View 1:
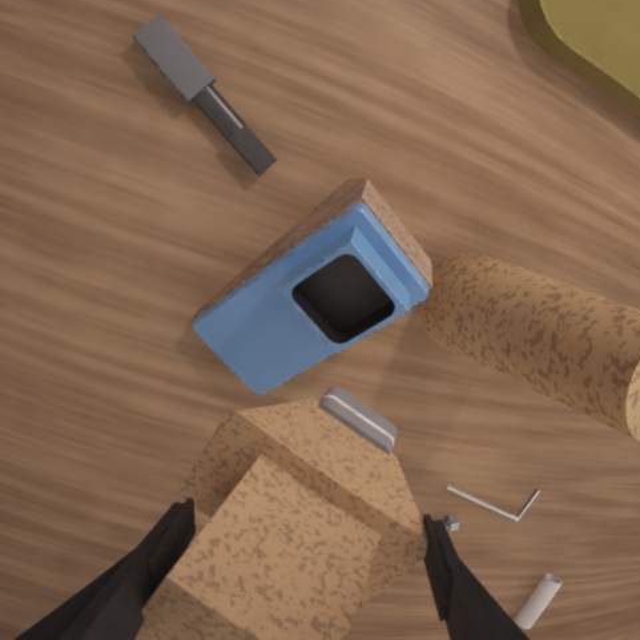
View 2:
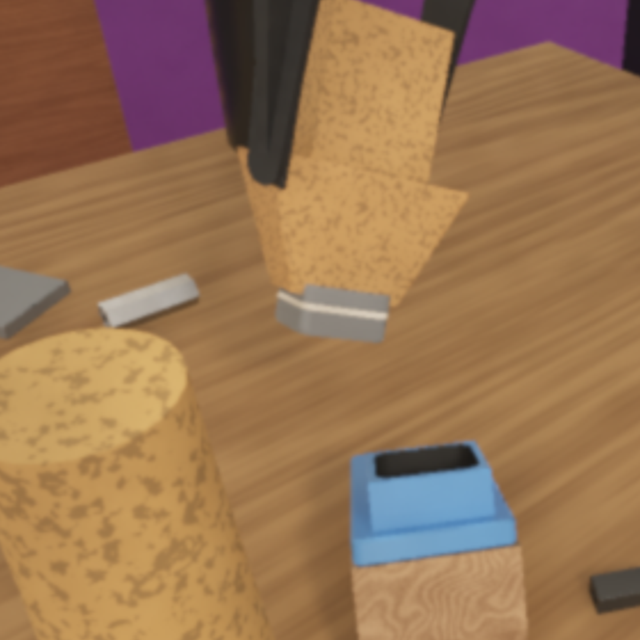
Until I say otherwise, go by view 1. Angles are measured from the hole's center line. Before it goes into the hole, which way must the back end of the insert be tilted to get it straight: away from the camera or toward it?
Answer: The back end must be tilted 10.7° away from the camera.
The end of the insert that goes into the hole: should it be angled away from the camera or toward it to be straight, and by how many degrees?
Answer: Toward the camera, 10.7°
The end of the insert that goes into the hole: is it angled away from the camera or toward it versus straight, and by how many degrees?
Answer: Away from the camera, 10.7°
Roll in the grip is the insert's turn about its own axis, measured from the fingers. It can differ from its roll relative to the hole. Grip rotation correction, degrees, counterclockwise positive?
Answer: +29.7°
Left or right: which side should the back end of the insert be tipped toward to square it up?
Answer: Right
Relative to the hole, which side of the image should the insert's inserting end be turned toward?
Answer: Left
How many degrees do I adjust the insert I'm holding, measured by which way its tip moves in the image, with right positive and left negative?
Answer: -10.7°
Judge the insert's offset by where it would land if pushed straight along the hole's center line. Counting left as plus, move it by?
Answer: 10.0 mm
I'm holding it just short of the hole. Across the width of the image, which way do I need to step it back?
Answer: To the left.
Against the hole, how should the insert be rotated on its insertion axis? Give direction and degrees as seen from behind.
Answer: Clockwise 21.3°
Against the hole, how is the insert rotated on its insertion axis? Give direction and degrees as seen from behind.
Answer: Anticlockwise 21.3°
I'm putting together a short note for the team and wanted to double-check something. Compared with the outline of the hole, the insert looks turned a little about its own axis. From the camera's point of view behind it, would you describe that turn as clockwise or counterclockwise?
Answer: Counterclockwise
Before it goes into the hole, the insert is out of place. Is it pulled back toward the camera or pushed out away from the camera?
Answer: Pushed out
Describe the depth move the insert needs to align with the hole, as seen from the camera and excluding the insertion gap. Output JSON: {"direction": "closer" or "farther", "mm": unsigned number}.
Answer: {"direction": "closer", "mm": 24.3}
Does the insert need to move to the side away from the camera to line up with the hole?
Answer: No
